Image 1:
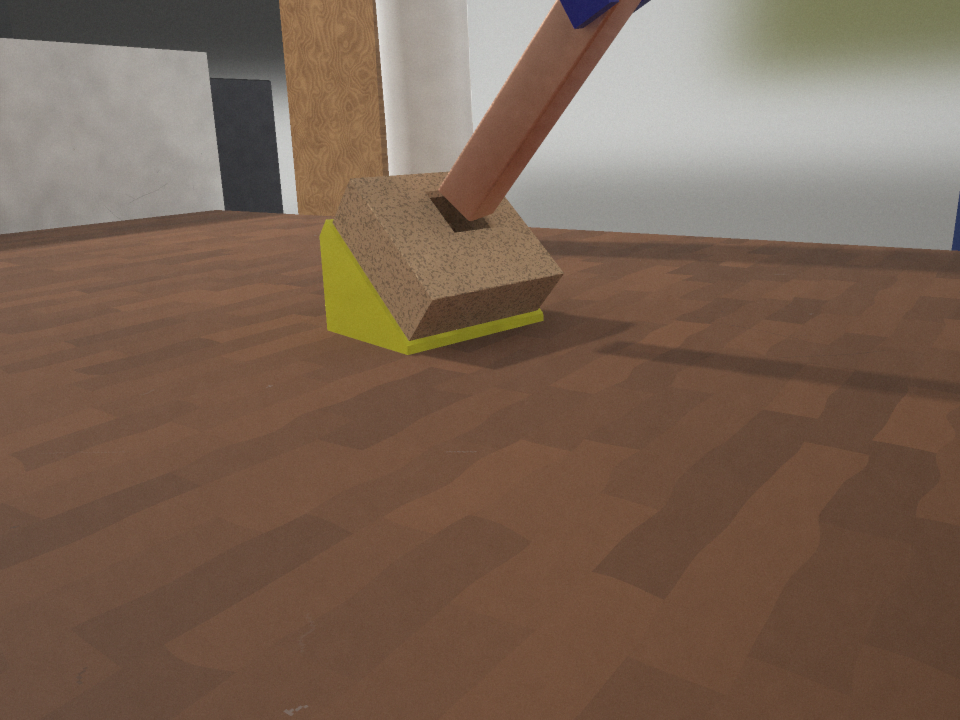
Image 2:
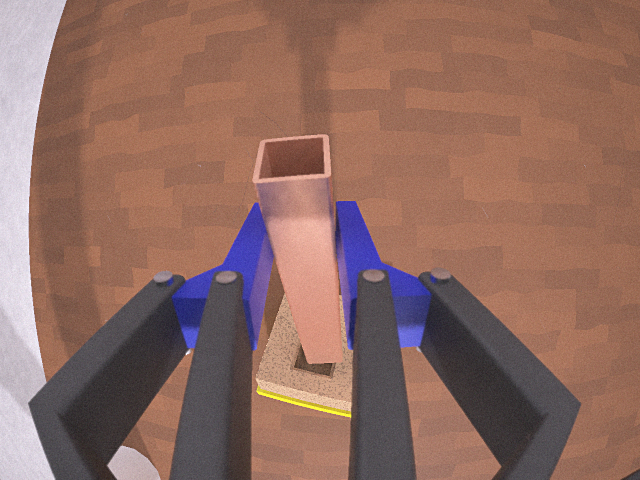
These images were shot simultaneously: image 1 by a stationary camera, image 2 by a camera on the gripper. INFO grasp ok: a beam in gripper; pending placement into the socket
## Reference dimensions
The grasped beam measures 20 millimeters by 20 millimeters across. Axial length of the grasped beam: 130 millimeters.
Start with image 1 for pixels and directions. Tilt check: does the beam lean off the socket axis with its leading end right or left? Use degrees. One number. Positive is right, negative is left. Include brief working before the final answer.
Leading end at (466, 201)
50 mm back along its center line: (529, 105)
If it were straight, that would be at (518, 104)
The difference has a component of 9.7 px right
At about 2.61 px/mm, that's 9.7 / 2.61 = 3.7 mm
Its tail end leans asin(3.7 / 50) = 4° that way, so its leading end points left
Final answer: -4

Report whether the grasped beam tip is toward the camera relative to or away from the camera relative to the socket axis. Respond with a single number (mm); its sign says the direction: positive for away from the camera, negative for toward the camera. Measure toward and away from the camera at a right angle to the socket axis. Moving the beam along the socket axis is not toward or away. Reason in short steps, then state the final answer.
Image 1: leading end at (466, 201), socket at (462, 209)
Image 2: leading end at (324, 346), socket at (316, 354)
Let g be the gap along the axis, d the offset away from image 1's camera, and s the offset to the right in image 1
s ≈ -0.2 mm
In image 1 it looks 3.9 mm out along the axis: 0.83 g + 0.56 d = 3.9
In image 2 it looks 4.4 mm across the axis (right is positive): -0.88 d - 0.48 s = 4.4
Solving: g = 8.0 mm, d = -4.9 mm
Final answer: -4.9

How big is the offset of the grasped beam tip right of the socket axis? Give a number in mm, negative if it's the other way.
-0.2

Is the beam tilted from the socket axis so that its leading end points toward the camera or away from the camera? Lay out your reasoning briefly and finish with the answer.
If it were straight, the beam would be seen about 56° from end-on
It's seen about 61° from end-on
Its tail end leans 61 - 56 = 5° away from the camera, so its leading end points toward the camera
Final answer: toward

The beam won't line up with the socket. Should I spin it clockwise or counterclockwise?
Spin it 15° clockwise.
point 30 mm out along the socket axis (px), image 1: (491, 156)
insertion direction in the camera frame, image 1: [-0.42, 0.60, 0.68]
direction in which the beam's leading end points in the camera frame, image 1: [-0.50, 0.62, 0.60]
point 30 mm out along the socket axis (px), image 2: (317, 335)
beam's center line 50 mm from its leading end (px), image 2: (317, 304)
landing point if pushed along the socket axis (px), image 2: (323, 351)
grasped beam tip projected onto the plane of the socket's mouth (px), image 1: (458, 215)

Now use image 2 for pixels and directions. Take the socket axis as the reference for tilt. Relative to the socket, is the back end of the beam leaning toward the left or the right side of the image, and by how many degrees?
Toward the left side, 7 degrees

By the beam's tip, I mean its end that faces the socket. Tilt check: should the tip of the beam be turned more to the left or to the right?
left

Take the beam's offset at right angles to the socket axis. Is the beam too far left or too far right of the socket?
right

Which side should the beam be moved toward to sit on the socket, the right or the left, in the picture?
left
